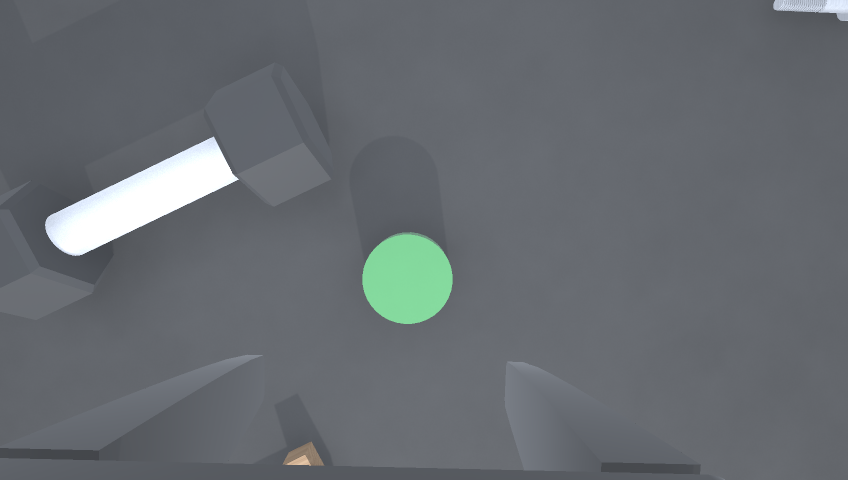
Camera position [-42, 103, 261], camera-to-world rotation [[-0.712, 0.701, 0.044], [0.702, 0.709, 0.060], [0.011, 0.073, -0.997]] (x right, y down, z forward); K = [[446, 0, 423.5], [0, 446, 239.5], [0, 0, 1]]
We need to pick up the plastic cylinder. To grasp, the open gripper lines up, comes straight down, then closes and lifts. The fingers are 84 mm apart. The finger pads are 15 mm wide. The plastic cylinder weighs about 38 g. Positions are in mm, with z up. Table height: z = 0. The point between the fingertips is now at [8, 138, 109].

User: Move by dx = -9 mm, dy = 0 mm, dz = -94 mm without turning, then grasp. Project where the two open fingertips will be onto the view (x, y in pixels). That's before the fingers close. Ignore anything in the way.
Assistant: [334, 301] and [484, 305]

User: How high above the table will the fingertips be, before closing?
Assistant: 15 mm

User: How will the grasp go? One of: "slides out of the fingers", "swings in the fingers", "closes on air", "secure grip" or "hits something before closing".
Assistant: secure grip

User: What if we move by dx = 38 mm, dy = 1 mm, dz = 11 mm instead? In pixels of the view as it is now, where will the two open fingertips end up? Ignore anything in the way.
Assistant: [173, 472] and [431, 478]
